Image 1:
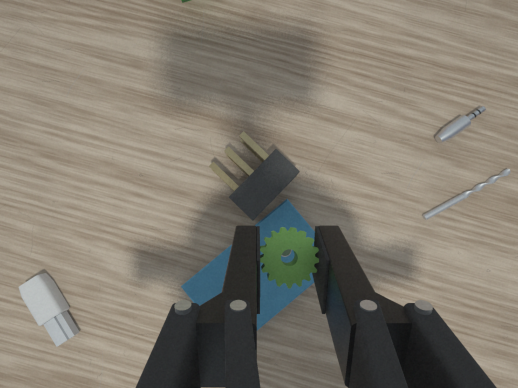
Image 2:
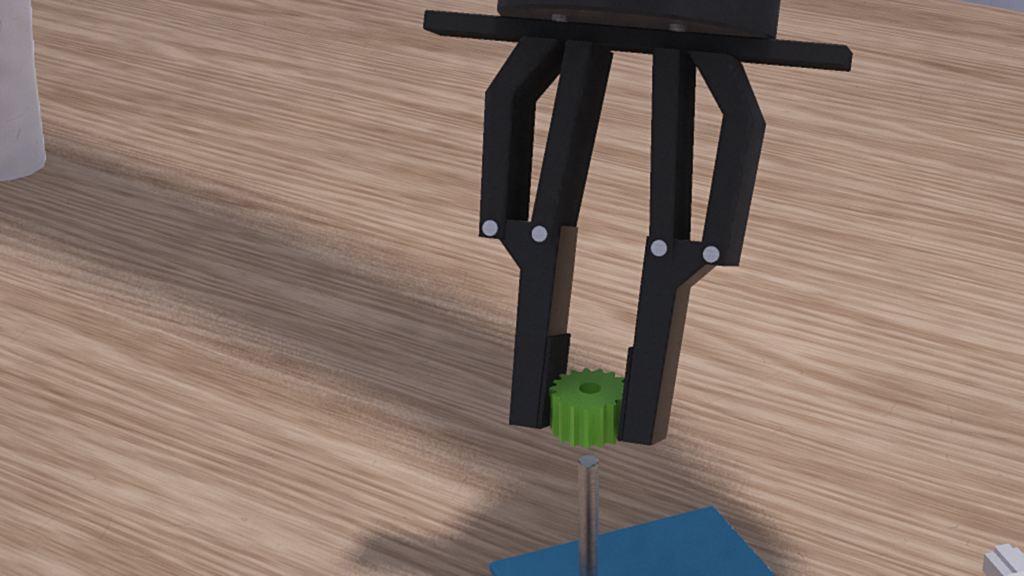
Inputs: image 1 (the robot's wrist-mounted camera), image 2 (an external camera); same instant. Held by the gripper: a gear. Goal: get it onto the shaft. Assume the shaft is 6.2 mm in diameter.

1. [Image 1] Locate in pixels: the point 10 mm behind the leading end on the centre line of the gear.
[288, 256]
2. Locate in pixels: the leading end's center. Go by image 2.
[589, 427]
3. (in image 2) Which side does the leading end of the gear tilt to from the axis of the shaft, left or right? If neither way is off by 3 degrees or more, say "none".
none
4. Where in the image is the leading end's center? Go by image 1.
[286, 254]
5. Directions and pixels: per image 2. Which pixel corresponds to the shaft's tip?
[588, 460]
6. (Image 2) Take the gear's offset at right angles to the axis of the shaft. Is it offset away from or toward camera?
Away
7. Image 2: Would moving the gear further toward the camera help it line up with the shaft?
Yes
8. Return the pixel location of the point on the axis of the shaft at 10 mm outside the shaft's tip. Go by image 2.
[588, 431]
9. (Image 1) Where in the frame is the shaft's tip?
[284, 249]
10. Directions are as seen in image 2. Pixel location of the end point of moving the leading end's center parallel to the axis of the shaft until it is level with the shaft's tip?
[589, 457]
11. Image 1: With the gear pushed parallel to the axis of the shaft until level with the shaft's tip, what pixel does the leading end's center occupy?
[284, 252]
